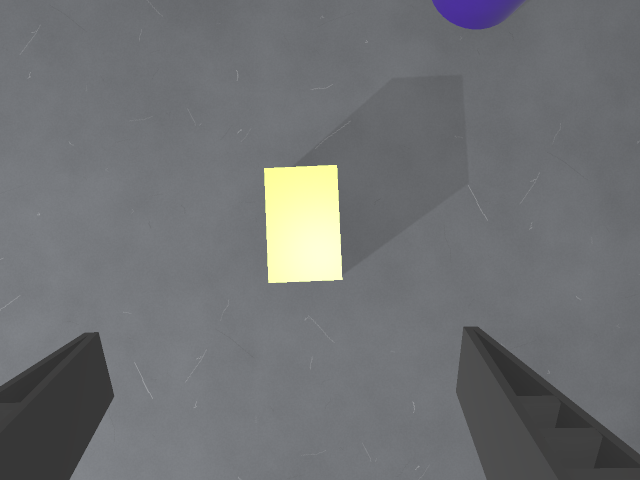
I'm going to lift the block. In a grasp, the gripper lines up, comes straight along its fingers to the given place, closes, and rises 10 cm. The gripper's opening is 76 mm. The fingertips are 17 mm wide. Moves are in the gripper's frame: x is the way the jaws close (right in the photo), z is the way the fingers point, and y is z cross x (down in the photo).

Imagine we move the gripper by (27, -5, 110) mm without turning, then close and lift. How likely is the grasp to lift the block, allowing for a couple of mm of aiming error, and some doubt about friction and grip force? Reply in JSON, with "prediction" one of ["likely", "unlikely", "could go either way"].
{"prediction": "unlikely"}

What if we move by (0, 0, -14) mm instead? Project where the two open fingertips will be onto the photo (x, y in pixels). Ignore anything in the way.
(72, 414) and (481, 408)

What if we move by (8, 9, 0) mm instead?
(149, 397) and (490, 392)

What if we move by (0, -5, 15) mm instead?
(129, 309) and (444, 304)

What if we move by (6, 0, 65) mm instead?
(207, 246) and (424, 242)

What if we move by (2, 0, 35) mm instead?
(169, 287) and (433, 283)
